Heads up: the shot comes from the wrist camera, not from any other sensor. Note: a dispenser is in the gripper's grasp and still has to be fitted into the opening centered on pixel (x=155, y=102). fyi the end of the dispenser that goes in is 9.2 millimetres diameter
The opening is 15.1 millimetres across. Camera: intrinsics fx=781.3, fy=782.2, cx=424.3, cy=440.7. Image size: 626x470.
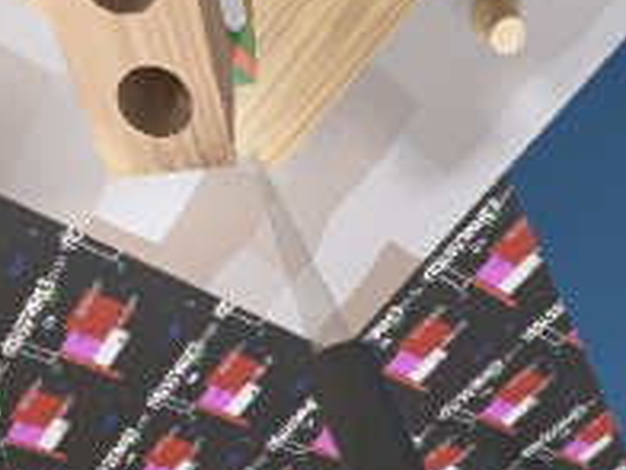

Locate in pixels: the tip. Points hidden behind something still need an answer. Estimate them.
(251, 150)
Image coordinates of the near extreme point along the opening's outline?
(155, 66)
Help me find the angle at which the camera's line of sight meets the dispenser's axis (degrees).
58°
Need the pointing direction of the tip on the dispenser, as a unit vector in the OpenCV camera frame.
[-0.39, -0.91, 0.15]
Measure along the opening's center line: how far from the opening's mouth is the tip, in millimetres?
2 mm
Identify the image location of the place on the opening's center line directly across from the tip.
(155, 106)
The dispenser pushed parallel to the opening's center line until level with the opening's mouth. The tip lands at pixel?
(251, 146)
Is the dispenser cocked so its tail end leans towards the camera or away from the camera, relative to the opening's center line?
Away
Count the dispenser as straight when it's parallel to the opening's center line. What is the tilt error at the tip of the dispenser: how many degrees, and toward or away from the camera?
26° toward the camera
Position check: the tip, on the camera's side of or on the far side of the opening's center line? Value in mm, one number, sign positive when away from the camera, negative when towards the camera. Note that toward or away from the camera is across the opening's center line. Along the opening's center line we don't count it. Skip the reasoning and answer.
+7
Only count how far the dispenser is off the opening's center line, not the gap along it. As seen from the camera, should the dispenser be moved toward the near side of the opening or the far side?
near
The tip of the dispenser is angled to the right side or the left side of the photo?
It is angled to the left side.
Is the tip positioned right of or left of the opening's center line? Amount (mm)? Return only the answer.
Right, 20 mm
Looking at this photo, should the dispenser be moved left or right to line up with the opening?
It should be moved left.
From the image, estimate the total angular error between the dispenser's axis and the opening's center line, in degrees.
33°
